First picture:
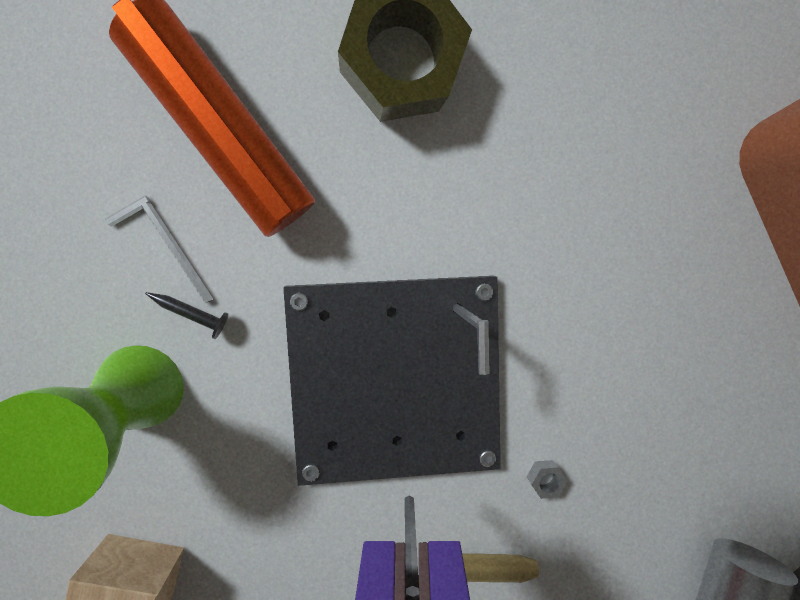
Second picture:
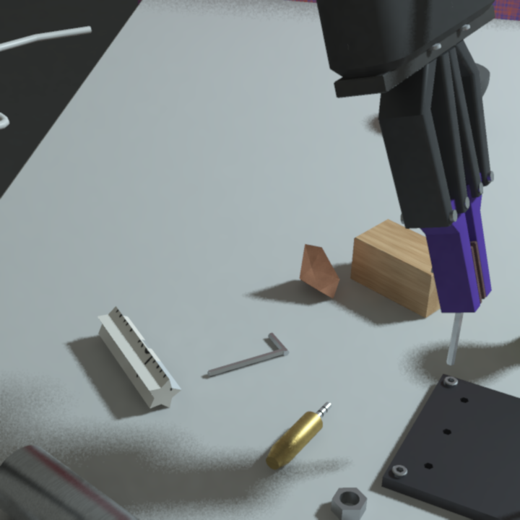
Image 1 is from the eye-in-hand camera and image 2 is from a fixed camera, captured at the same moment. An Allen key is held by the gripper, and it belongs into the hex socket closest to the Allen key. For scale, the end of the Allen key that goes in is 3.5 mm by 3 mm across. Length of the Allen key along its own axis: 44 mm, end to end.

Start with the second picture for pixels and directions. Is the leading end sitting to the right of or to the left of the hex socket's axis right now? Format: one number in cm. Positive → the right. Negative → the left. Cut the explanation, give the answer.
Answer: -0.34
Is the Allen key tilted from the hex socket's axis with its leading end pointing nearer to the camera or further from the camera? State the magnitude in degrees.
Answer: 5 degrees nearer
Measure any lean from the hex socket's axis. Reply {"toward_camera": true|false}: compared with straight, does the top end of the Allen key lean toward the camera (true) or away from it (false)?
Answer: {"toward_camera": false}
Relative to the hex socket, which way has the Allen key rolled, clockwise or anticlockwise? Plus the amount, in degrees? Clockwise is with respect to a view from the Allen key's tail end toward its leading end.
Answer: Unclear from this view: probably between 7 degrees clockwise and 21 degrees anticlockwise. A closer look or another angle would help.
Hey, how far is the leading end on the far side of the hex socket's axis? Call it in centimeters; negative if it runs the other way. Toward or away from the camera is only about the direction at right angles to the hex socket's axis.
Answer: 0.03
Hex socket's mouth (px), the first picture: x=397, y=440
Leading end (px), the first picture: x=409, y=500
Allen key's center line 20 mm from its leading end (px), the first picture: x=410, y=539
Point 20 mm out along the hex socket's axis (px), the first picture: x=402, y=464
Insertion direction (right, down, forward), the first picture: [-0.09, -0.13, 0.99]
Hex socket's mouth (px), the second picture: x=447, y=431
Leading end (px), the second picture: x=450, y=363
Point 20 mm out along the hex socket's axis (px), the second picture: x=452, y=397
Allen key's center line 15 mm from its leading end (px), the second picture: x=455, y=334
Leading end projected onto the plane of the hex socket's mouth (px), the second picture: x=439, y=430
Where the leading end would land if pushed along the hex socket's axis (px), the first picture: x=398, y=448
